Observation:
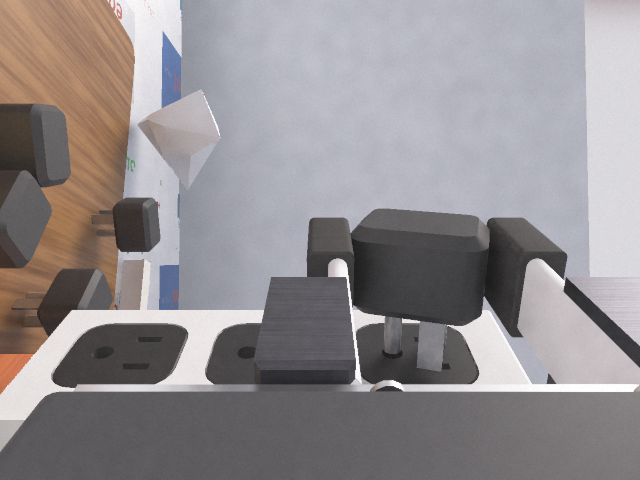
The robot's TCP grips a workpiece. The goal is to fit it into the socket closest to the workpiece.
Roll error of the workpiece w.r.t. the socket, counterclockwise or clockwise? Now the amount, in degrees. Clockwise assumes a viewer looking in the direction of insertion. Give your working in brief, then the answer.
Across its leading end, its midline runs from (383, 350) to (443, 359)
Matched to the socket, that would run from (383, 354) to (442, 354)
So it's rolled about 18° clockwise
Answer: 18° clockwise
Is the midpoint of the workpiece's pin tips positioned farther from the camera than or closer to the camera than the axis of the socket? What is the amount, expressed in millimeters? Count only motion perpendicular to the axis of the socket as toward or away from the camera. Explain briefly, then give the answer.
Leading end at (412, 354), socket at (413, 352)
Gap along the axis ≈ 0.7 mm
Pushed straight in, it lands at (412, 356)
Its miss has a component of 4.2 px closer to the camera
Scale that way ≈ 2.1 px/mm
Offset = 4.2 / 2.1 = 2.0 mm
Answer: 2.0 mm closer
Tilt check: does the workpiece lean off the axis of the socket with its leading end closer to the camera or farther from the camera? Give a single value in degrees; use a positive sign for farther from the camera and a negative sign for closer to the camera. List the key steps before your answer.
If it were straight, the workpiece would be seen about 55° from end-on
It's seen about 60° from end-on
Its rear end leans 60 - 55 = 5° farther from the camera, so its leading end points closer to the camera
Answer: -5
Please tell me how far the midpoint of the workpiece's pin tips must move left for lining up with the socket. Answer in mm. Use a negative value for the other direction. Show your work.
Leading end at (412, 354), socket at (413, 352)
Gap along the axis ≈ 0.7 mm
Pushed straight in, it lands at (412, 356)
Its miss has a component of 0.1 px left
Scale that way ≈ 3.65 px/mm
Offset = 0.1 / 3.65 = 0.0 mm
Answer: 0.0
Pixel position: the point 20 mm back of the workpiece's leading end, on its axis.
(417, 287)
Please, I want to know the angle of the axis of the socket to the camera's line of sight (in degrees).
55
